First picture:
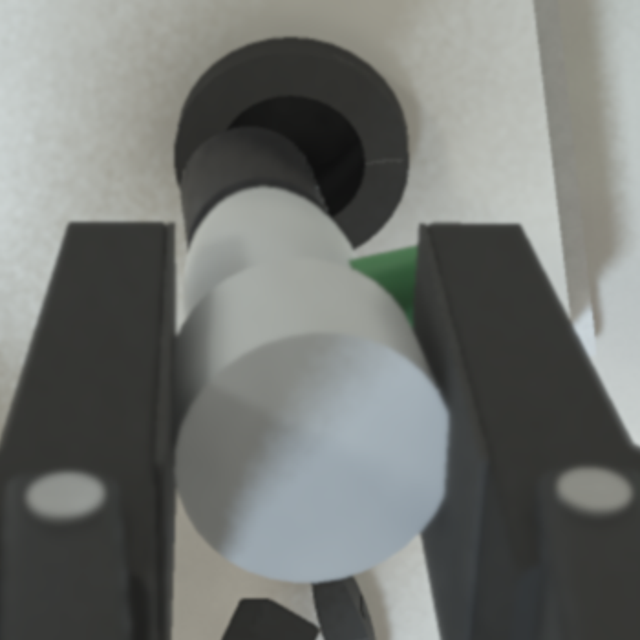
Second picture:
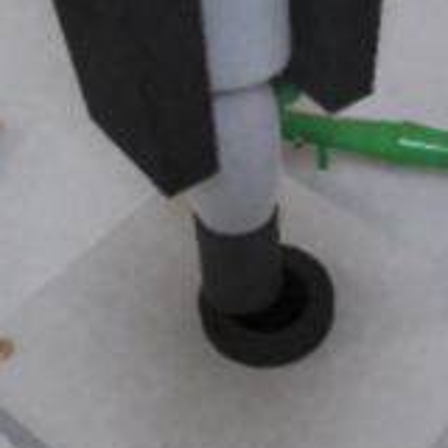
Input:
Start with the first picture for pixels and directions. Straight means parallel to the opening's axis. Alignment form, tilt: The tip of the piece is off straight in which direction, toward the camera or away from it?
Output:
The tip is off straight by 9° away from the camera.

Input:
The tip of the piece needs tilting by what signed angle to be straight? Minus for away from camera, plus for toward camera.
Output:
+9°

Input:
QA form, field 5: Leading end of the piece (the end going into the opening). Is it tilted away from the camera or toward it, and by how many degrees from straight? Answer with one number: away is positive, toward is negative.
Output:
9°

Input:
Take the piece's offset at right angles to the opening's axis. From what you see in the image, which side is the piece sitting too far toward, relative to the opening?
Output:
The left

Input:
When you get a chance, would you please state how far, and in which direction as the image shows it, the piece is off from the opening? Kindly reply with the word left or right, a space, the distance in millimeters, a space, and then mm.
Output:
left 4.8 mm

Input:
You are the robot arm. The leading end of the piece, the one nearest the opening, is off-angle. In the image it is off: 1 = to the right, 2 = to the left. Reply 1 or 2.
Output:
2
